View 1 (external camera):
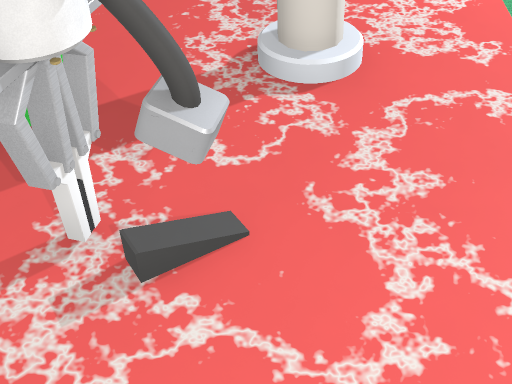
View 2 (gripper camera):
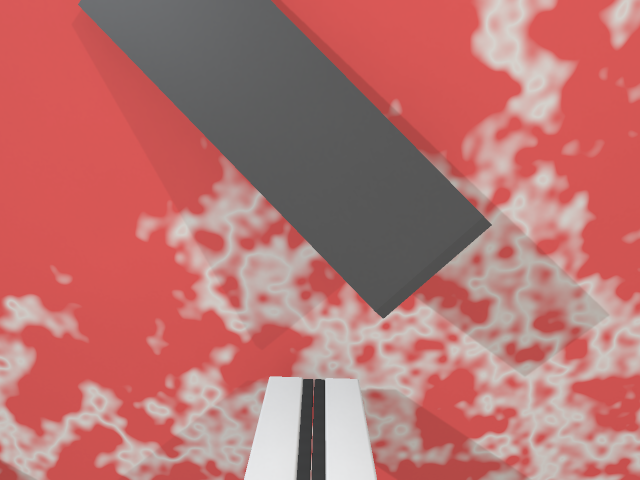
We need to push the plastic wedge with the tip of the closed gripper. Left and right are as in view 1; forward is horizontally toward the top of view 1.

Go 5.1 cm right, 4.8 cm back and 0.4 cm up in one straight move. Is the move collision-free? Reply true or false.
false
